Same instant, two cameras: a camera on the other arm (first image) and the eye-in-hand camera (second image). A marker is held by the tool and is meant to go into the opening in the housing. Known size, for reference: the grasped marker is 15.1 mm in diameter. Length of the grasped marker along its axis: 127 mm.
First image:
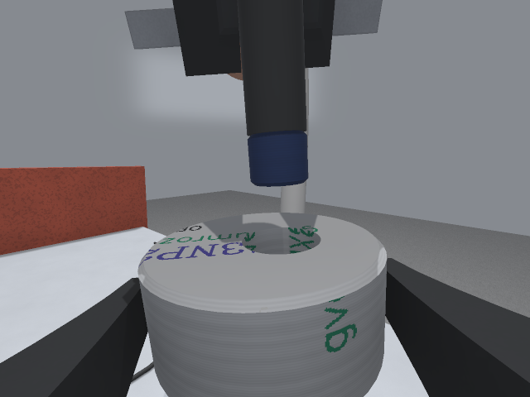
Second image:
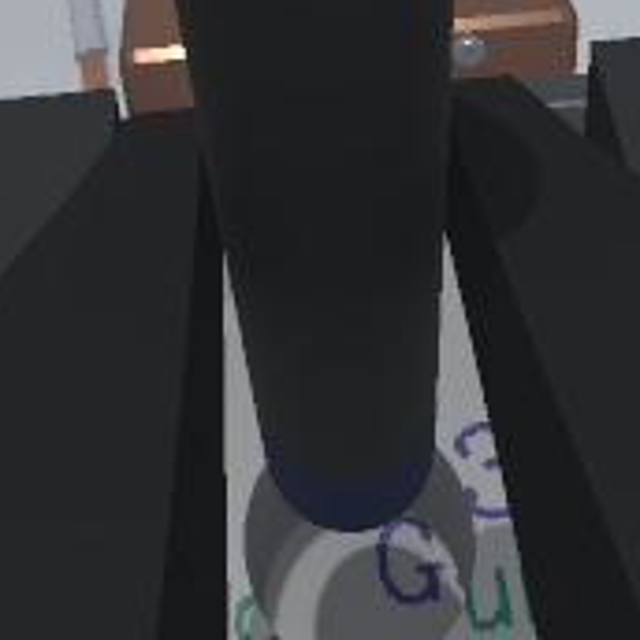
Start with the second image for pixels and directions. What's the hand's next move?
It's lined up and straight, so guide it straight in.
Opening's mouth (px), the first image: (280, 239)
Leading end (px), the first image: (279, 183)
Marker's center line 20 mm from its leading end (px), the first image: (275, 103)
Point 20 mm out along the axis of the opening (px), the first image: (276, 168)
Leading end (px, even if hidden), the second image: (349, 439)
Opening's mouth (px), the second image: (358, 533)
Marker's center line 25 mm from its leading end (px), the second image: (338, 306)
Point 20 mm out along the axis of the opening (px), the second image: (353, 452)
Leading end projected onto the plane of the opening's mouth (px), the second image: (354, 506)
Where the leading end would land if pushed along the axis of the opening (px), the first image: (282, 241)

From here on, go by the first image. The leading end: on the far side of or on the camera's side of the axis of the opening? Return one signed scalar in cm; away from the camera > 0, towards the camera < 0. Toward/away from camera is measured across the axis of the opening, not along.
-0.23

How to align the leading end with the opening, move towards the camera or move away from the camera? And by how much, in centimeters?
0.23 cm away
